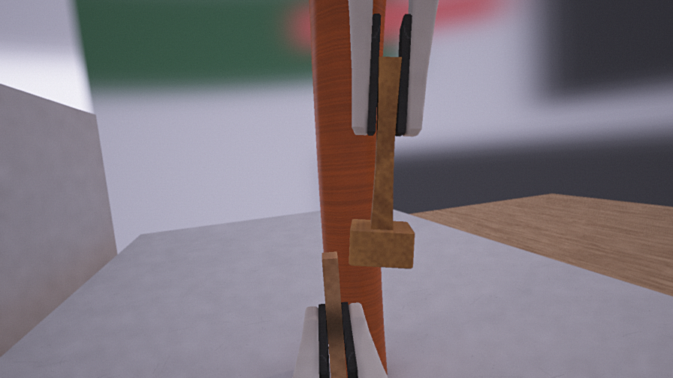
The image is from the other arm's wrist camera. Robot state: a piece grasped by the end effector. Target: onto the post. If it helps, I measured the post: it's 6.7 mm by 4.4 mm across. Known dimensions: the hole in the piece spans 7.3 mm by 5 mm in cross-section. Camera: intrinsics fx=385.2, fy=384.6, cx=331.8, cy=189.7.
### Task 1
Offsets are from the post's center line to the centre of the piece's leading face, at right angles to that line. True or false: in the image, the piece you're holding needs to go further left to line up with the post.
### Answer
True

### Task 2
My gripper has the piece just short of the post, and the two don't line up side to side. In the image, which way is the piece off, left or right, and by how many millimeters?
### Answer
Right, 13.4 mm

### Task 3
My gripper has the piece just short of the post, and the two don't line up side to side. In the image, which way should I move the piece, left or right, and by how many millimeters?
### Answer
Left, 13.4 mm

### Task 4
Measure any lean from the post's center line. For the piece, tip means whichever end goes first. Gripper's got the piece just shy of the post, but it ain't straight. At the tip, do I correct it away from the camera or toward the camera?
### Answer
Away

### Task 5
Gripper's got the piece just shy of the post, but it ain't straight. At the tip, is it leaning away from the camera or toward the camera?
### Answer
Toward

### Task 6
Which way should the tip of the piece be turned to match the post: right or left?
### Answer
Right

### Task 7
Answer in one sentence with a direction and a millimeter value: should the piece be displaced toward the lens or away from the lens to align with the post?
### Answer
It should be displaced 9.4 mm away from the lens.

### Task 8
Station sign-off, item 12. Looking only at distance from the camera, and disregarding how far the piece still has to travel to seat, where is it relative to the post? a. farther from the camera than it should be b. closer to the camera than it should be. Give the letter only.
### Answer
b

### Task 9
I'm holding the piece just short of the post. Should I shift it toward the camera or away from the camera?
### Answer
I should shift it away from the camera.
